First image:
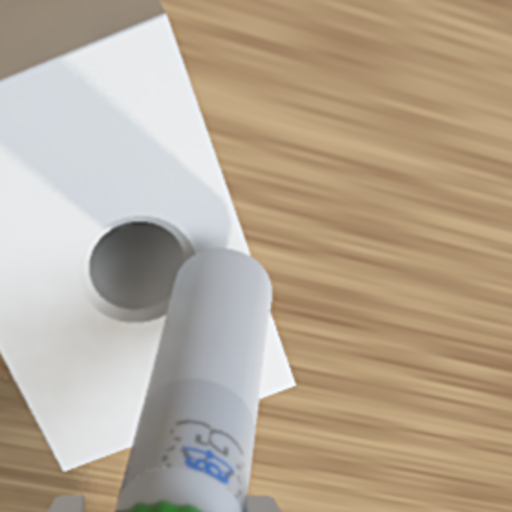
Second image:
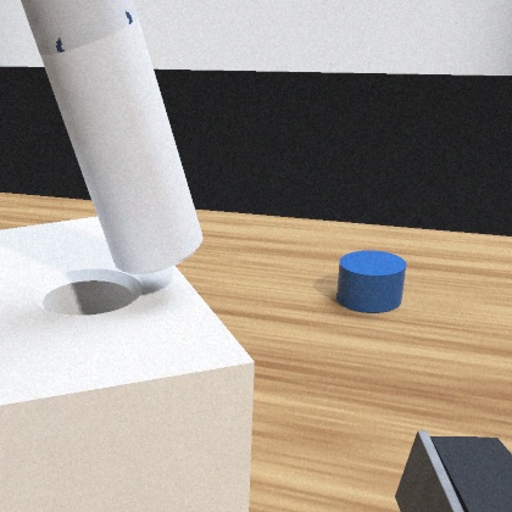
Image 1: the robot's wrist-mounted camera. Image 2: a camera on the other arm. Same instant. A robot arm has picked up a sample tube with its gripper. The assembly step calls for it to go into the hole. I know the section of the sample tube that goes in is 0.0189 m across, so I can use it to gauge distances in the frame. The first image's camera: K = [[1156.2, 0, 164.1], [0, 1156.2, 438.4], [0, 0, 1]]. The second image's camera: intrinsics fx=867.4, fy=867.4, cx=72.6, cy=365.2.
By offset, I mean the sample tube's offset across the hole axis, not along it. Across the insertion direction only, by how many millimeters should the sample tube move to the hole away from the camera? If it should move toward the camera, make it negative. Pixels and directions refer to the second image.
+2.3 mm

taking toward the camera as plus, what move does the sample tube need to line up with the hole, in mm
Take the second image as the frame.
-2.3 mm

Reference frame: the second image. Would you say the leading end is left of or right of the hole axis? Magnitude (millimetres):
right, 15.5 mm

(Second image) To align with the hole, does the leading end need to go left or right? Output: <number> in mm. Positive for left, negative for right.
15.5
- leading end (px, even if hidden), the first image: (223, 289)
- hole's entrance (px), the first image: (138, 270)
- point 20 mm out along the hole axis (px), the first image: (150, 319)
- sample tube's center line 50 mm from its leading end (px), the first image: (193, 444)
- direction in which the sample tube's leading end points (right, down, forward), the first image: [0.14, -0.60, 0.79]
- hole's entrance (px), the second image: (87, 290)
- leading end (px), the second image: (159, 253)
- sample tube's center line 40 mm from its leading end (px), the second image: (97, 63)
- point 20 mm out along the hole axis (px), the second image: (81, 201)
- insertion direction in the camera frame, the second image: [0.07, 0.87, 0.49]
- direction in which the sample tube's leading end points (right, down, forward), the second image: [0.33, 0.82, 0.46]
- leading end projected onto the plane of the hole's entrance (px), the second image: (160, 291)
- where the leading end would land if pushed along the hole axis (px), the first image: (216, 269)
